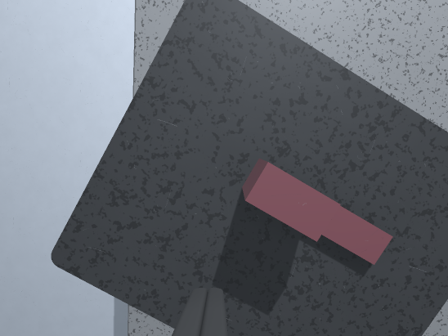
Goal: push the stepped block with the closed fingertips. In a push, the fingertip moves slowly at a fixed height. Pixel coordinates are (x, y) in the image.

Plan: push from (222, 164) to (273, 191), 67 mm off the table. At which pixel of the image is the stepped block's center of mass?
(297, 201)

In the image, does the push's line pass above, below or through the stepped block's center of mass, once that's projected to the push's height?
Through it

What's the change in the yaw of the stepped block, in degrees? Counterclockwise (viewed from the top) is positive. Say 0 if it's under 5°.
0
